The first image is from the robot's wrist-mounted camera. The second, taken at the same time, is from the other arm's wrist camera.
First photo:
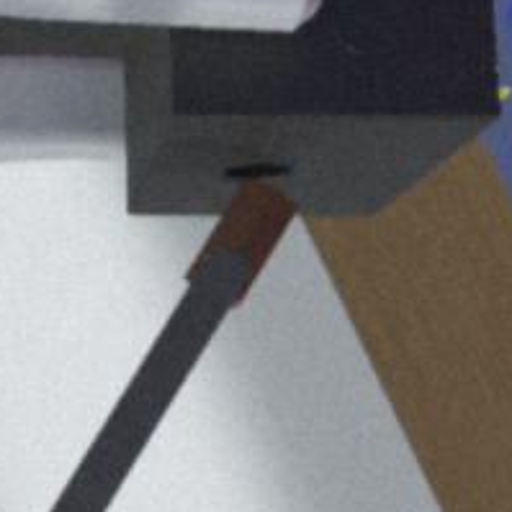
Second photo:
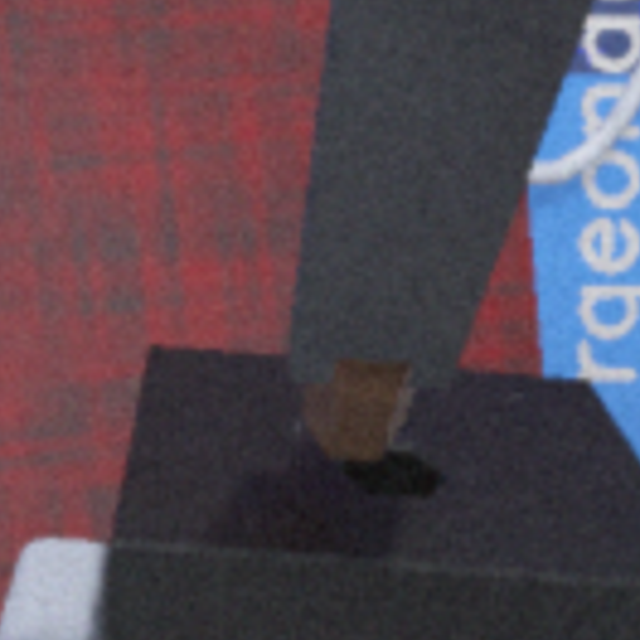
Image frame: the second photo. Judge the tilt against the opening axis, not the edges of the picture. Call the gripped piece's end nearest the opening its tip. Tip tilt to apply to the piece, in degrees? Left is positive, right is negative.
-3°
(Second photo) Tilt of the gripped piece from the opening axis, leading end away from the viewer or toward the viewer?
Away
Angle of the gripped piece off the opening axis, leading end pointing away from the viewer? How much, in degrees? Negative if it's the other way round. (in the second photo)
32
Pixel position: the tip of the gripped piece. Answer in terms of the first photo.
(269, 196)
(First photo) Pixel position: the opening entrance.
(257, 174)
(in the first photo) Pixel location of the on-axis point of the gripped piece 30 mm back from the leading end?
(119, 441)
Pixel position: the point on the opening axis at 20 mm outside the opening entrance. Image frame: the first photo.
(264, 360)
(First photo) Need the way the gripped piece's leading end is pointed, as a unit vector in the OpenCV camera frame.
[0.53, -0.83, 0.18]
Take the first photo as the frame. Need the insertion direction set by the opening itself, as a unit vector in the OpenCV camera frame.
[0.00, -0.99, 0.17]
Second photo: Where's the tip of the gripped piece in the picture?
(352, 422)
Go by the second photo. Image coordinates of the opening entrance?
(392, 468)
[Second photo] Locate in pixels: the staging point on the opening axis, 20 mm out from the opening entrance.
(435, 205)
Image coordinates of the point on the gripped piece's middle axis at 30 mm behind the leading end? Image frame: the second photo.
(424, 123)
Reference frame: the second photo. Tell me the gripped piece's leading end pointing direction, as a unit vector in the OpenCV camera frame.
[-0.01, 0.55, 0.83]
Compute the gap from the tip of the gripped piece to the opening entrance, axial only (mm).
3.3 mm
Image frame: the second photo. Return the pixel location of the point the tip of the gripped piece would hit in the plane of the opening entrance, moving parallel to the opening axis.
(346, 462)
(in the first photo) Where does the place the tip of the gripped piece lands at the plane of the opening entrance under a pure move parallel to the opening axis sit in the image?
(267, 165)
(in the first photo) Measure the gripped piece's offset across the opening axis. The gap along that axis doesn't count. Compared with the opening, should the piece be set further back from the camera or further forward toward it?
Further back
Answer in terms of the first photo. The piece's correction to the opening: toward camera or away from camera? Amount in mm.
Away from camera, 3.2 mm.
